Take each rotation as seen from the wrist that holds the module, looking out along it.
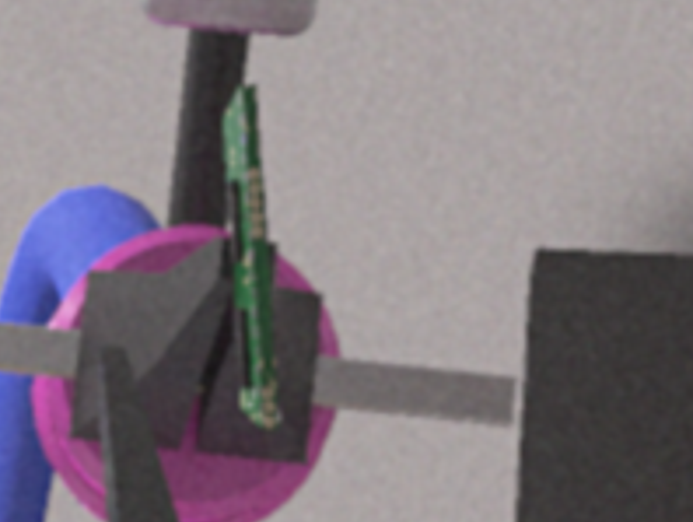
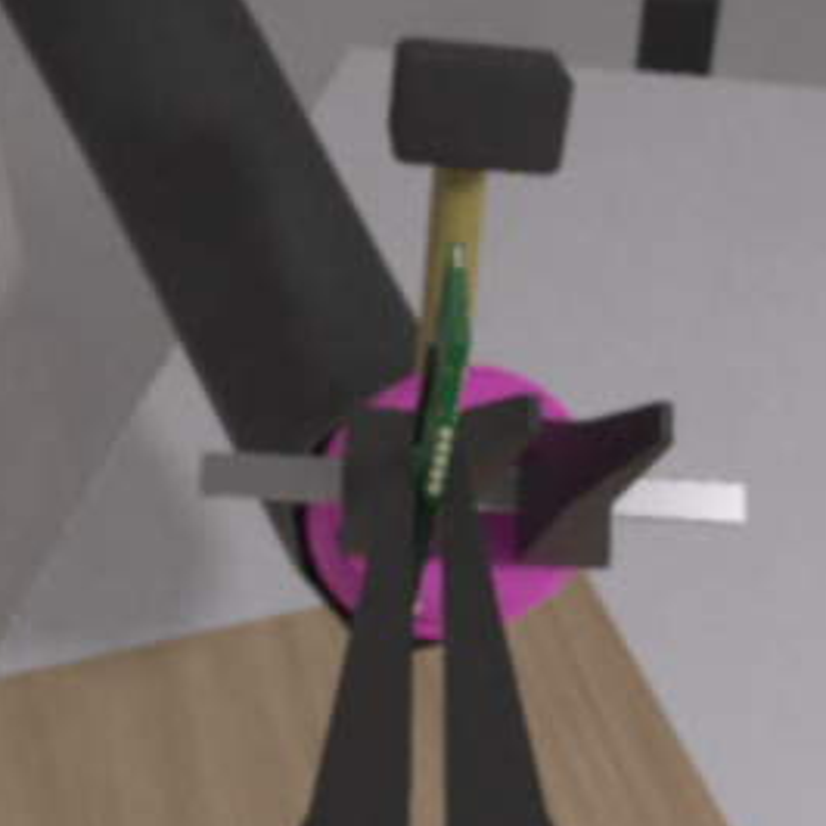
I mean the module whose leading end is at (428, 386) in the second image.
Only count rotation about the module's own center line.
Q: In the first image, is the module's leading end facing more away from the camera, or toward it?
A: toward
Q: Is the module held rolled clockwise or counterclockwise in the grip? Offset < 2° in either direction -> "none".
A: clockwise
